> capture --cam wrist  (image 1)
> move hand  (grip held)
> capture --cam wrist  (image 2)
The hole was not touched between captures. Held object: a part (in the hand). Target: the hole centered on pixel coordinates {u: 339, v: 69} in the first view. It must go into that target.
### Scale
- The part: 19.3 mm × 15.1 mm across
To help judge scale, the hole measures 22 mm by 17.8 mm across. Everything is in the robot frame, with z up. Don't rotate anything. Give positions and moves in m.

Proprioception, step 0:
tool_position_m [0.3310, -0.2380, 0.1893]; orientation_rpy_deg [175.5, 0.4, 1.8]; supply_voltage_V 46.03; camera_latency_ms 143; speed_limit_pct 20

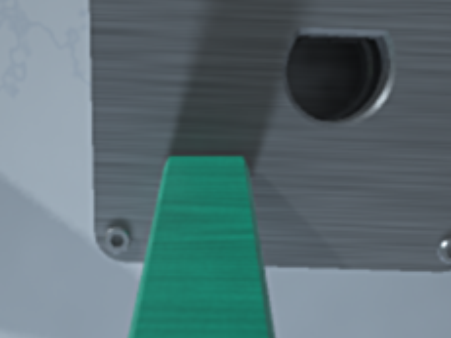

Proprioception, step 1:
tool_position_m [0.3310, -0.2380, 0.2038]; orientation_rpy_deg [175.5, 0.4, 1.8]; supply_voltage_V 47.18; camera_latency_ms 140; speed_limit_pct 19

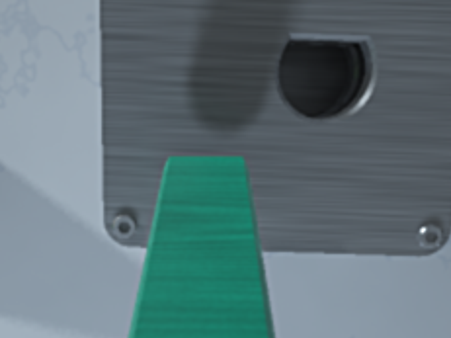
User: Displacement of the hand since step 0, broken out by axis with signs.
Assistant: [0.0000, 0.0000, 0.0145]
